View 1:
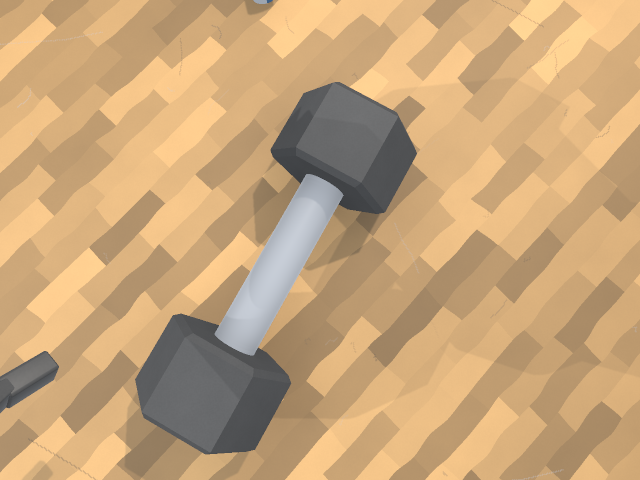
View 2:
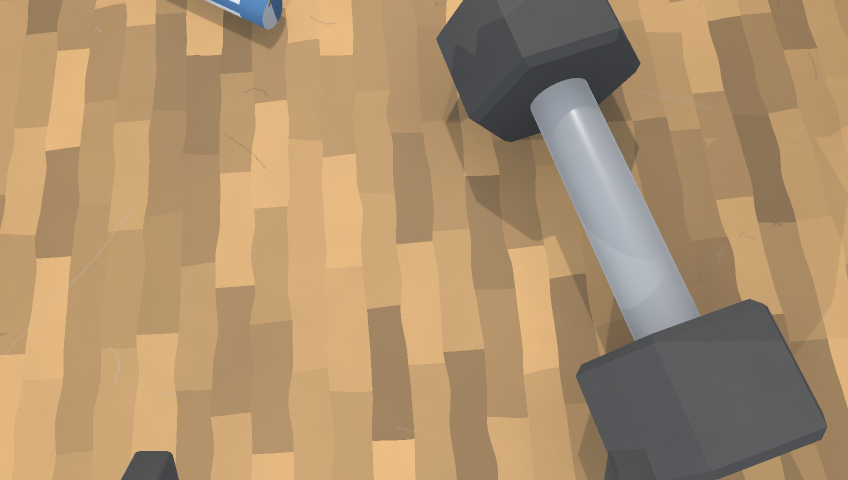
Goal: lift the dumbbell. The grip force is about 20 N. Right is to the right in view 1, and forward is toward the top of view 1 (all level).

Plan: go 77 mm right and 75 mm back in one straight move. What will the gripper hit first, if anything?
Nothing
